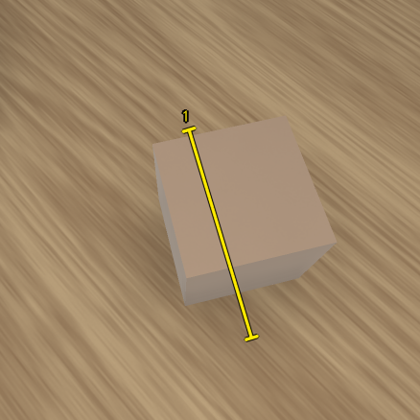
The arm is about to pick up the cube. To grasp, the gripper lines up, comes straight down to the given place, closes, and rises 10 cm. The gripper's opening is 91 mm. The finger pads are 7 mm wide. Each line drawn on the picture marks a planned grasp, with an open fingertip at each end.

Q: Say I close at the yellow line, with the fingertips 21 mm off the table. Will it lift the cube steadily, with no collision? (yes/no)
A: yes
